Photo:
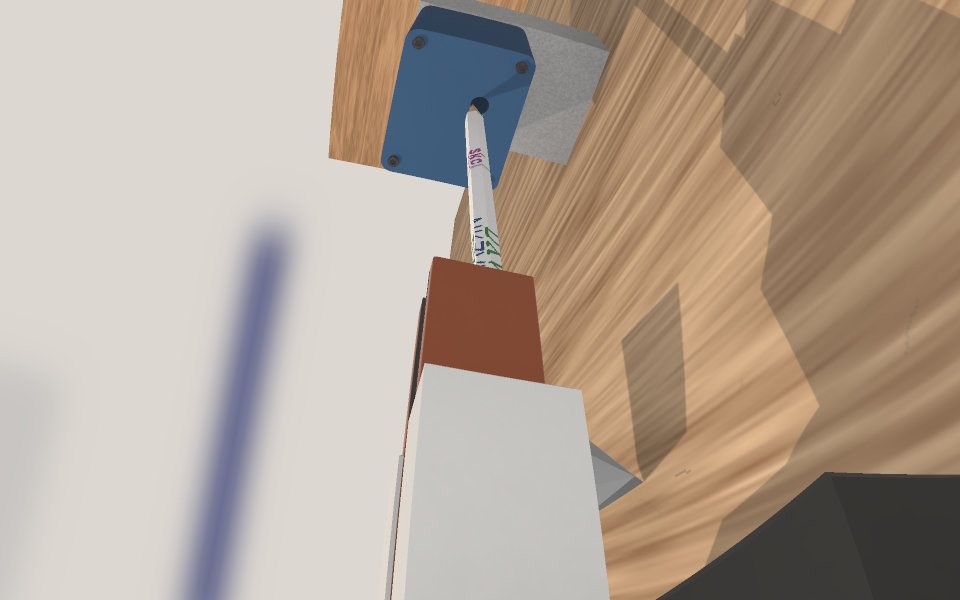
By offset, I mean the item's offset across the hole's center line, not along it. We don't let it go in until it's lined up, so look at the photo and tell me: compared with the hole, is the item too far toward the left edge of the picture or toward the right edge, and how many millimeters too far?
Toward the left edge, 3 mm

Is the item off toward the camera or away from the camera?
toward the camera

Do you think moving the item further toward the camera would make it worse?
Yes

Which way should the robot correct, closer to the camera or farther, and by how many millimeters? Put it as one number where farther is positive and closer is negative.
+1 mm

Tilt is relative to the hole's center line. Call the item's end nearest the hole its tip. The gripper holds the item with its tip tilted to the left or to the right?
The tip is tilted to the left.
